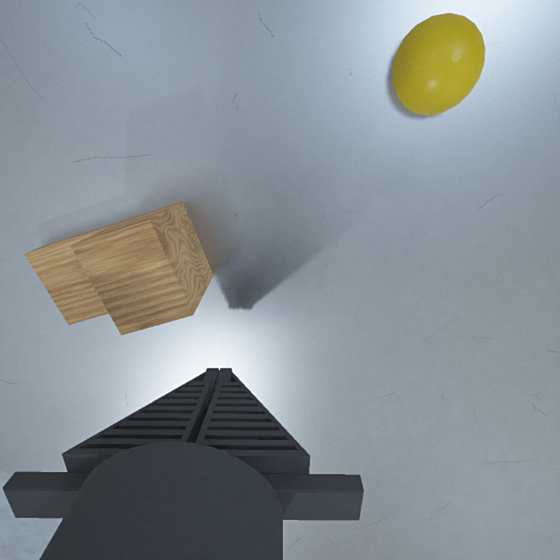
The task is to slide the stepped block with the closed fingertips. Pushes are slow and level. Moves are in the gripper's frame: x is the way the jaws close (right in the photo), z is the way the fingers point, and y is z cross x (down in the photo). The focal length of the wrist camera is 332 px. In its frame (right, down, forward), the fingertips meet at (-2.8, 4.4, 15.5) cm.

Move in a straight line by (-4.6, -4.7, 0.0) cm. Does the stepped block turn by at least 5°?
Yes

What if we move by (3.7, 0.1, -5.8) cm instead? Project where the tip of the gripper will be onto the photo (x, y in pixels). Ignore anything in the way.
(310, 496)

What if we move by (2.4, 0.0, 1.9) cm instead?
(271, 351)
